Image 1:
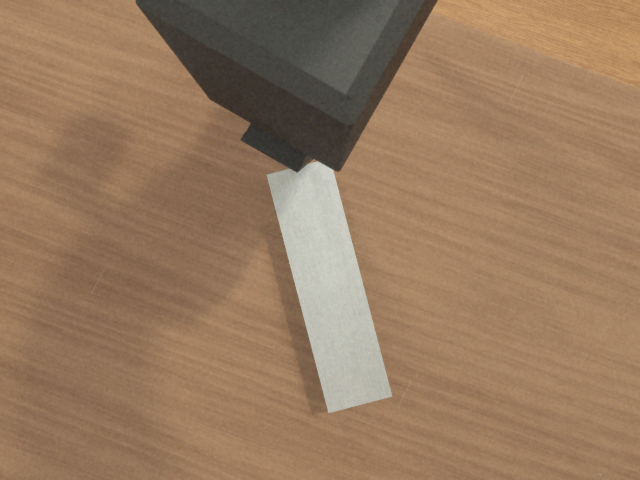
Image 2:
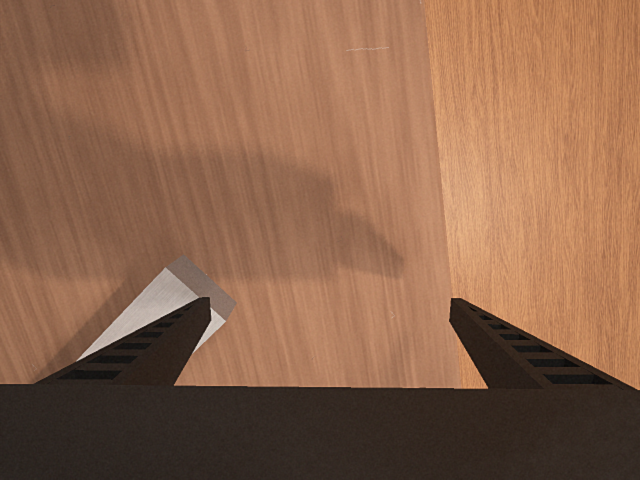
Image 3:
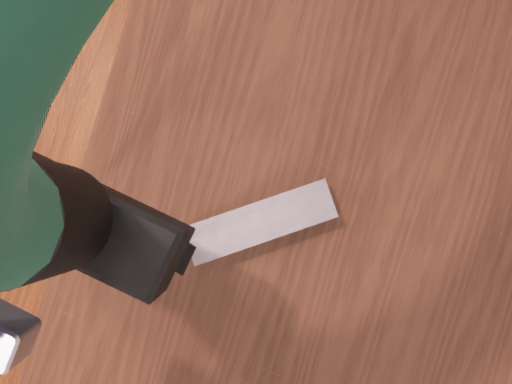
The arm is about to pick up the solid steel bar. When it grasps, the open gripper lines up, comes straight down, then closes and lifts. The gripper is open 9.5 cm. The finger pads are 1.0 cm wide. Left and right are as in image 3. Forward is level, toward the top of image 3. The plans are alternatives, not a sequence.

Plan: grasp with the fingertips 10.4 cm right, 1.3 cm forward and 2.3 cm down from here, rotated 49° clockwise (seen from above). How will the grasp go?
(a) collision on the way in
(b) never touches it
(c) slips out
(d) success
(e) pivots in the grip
d

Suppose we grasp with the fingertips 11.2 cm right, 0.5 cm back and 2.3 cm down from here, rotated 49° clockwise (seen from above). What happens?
It's held firmly, and lifts cleanly.

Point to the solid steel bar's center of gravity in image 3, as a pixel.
(259, 221)

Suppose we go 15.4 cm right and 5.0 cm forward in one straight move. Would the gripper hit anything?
No.

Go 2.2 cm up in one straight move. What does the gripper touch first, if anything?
Nothing

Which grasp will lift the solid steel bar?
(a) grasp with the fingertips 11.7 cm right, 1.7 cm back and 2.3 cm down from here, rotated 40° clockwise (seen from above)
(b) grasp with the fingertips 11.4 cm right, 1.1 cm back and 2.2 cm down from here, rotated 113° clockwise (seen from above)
(a)

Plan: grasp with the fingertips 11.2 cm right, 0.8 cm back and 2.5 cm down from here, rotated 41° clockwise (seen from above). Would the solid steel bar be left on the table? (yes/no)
no

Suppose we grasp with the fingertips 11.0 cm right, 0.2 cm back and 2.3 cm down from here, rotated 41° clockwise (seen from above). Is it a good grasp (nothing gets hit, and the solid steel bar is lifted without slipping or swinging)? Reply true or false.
true

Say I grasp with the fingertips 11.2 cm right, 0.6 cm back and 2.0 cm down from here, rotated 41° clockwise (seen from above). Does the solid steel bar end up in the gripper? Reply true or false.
true
